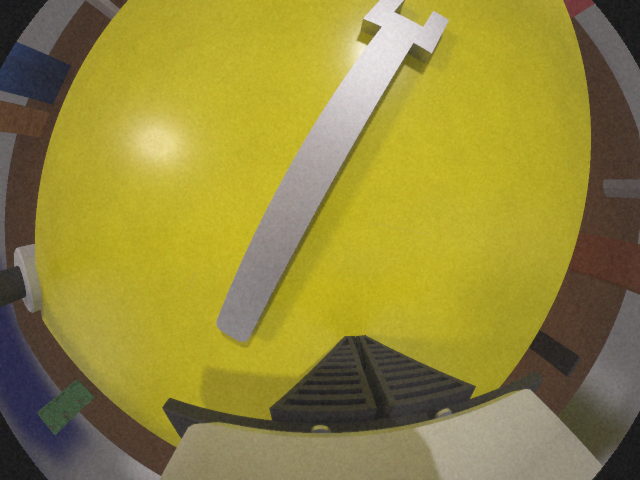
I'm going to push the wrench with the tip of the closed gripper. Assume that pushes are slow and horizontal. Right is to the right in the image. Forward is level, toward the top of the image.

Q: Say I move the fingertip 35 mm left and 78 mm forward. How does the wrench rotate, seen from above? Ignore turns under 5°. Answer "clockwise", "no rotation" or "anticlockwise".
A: clockwise
